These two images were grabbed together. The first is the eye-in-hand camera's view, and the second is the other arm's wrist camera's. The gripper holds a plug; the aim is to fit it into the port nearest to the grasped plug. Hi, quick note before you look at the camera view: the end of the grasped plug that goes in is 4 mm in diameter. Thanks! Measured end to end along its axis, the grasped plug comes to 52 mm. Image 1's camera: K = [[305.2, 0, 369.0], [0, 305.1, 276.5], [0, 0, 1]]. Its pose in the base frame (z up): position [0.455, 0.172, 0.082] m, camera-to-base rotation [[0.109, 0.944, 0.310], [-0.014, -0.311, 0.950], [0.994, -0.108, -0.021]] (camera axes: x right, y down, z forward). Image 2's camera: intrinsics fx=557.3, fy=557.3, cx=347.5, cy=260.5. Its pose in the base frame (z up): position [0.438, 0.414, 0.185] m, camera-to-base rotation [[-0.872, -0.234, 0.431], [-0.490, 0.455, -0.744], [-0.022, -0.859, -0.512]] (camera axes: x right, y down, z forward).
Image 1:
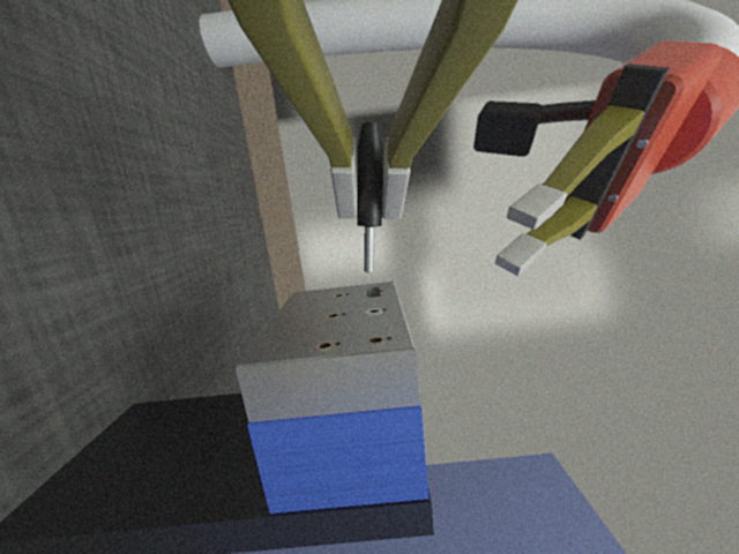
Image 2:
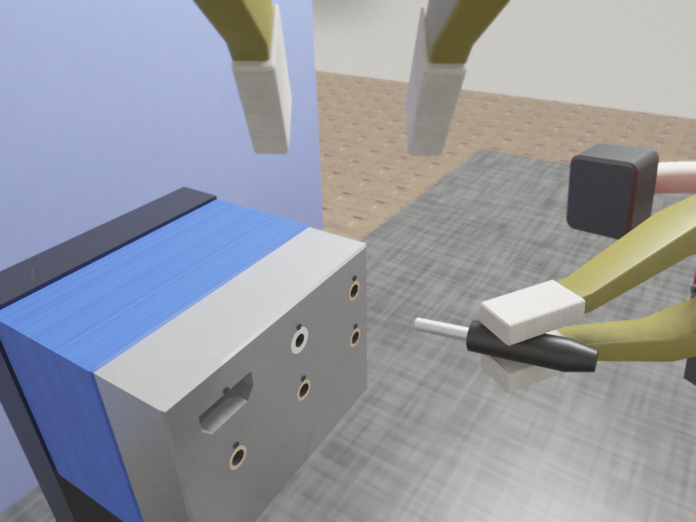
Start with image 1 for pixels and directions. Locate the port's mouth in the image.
(376, 340)
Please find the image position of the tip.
(368, 272)
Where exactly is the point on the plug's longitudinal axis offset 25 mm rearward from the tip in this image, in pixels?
(369, 205)
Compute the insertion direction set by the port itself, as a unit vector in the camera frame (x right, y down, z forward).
[0.11, 0.96, 0.26]
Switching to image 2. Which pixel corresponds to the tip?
(415, 323)
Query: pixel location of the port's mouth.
(354, 290)
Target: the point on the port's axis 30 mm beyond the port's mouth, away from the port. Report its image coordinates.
(435, 318)
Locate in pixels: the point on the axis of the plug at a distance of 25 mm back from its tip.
(495, 340)
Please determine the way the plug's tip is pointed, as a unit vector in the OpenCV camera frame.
[-0.86, -0.13, 0.50]
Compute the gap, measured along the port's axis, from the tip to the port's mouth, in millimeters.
26.0 mm
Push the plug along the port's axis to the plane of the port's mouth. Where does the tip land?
(344, 299)
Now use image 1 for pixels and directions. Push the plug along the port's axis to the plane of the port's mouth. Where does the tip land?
(375, 333)
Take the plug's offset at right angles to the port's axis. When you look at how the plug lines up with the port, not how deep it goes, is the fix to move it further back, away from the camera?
No
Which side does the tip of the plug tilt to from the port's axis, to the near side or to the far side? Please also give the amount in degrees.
far side, 3°
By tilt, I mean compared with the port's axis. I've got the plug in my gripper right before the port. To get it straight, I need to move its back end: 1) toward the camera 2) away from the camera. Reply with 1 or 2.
2
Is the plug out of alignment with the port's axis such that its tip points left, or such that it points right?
left
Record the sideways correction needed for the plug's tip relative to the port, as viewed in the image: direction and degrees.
Right, 7°
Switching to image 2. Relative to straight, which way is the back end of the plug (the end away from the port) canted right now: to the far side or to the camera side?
Camera side
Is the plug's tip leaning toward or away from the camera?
It's leaning away from the camera.
